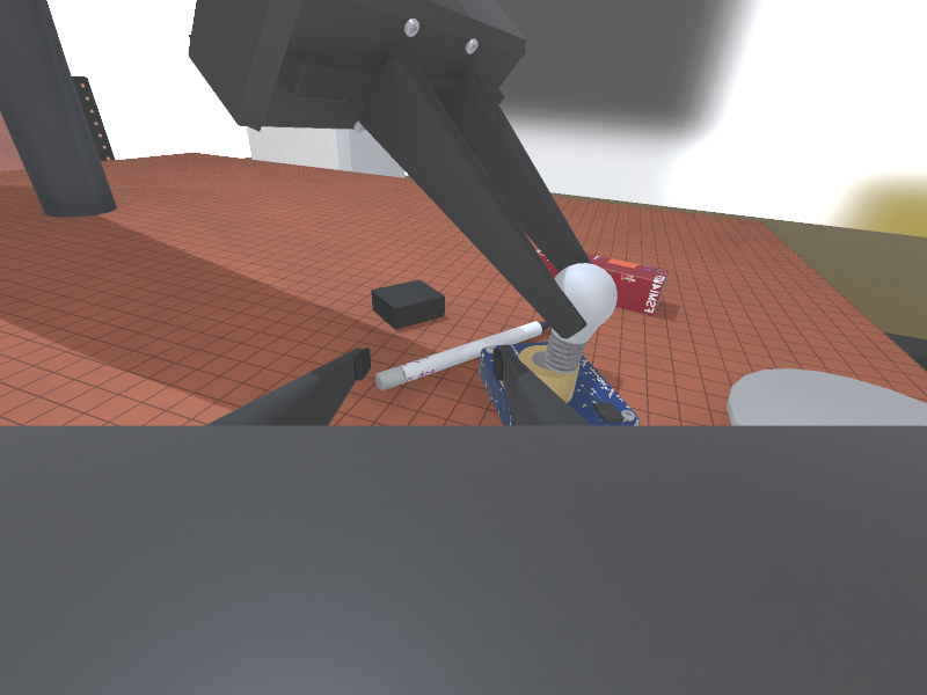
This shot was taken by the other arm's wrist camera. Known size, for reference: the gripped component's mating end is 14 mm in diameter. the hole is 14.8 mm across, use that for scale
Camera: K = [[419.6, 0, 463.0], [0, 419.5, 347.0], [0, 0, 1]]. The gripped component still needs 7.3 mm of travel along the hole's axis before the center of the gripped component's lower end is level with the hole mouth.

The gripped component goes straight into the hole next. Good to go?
No. Swing the gripped component's rear end 5.5° left, pivoting on its lower end. Move the gripped component 4.5 mm left and 13.5 mm farther from the camera. Then slide it straight in.
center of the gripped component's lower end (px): (559, 364)
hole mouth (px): (549, 360)
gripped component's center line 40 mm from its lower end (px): (591, 268)
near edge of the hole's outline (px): (547, 369)
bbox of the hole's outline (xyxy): [531, 351, 566, 369]
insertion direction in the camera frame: [-0.05, 0.86, 0.51]
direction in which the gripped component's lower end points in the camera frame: [-0.15, 0.84, 0.52]
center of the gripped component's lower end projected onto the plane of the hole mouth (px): (556, 379)
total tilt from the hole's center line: 5.6°
